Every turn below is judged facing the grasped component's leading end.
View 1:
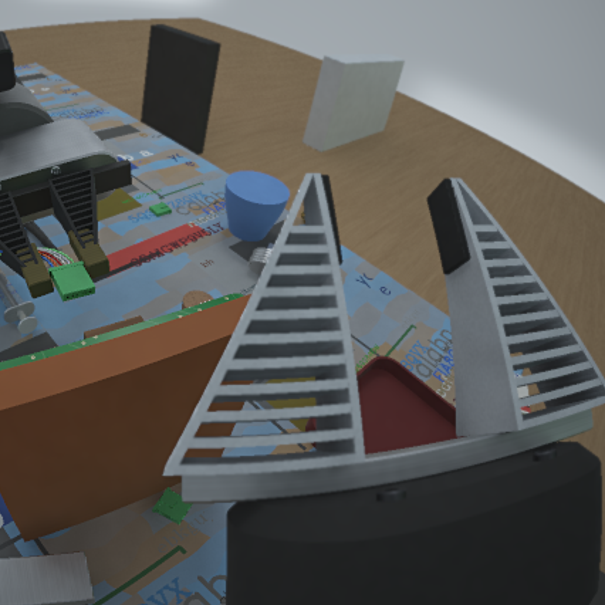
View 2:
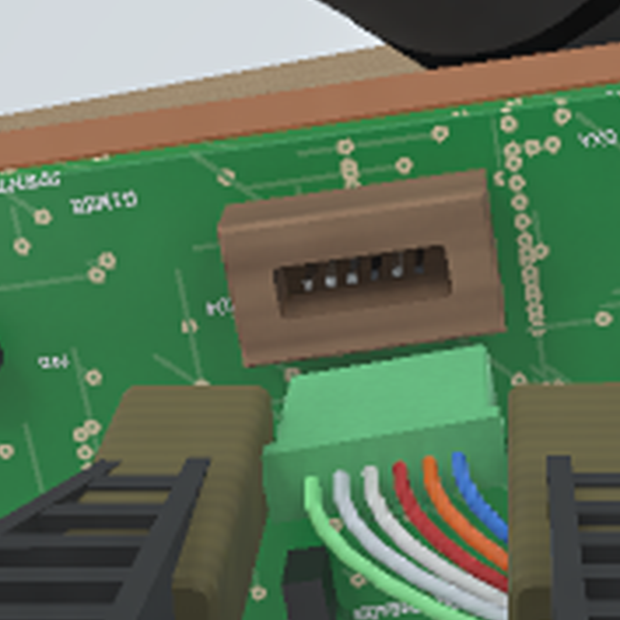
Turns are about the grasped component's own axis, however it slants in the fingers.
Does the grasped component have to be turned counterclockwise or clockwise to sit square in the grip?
counterclockwise
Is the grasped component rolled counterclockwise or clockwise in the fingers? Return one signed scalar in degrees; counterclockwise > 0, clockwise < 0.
-9.3
